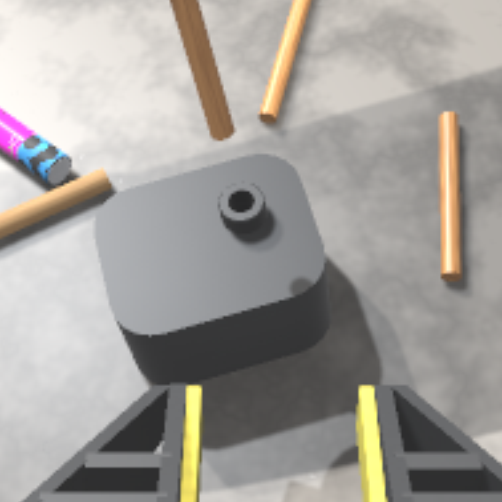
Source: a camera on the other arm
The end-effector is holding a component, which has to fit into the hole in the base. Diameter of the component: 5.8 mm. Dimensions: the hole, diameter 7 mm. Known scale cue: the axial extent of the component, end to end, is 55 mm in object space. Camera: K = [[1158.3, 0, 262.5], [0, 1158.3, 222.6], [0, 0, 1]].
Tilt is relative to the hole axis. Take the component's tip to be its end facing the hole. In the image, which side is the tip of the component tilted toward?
Right

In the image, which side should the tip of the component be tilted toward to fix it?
Left

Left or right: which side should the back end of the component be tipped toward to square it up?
Right

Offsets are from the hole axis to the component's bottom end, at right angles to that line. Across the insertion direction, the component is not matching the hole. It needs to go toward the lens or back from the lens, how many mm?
Back from the lens, 2 mm.

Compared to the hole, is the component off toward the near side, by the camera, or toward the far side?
Toward the near side, 2 mm.

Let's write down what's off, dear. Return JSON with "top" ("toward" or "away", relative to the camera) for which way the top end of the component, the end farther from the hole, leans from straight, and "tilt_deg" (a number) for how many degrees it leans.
{"top": "away", "tilt_deg": 15}

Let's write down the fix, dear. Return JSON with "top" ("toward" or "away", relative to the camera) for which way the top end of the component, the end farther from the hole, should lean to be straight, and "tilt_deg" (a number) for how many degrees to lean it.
{"top": "toward", "tilt_deg": 15}

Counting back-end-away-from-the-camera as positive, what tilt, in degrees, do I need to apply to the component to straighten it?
-15 degrees
